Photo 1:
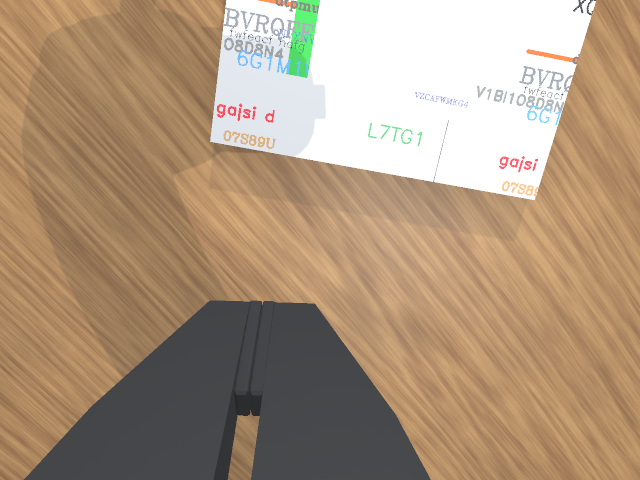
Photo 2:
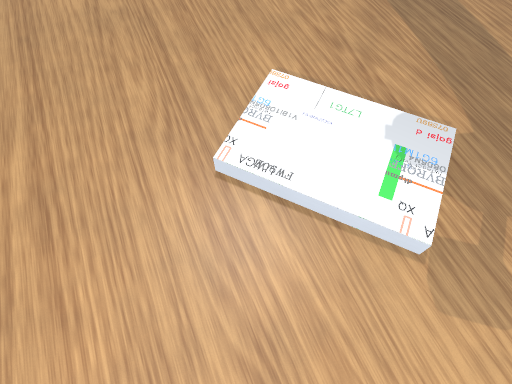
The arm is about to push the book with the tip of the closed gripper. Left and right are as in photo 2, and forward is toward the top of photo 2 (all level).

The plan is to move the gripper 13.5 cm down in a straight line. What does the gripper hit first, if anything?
Nothing
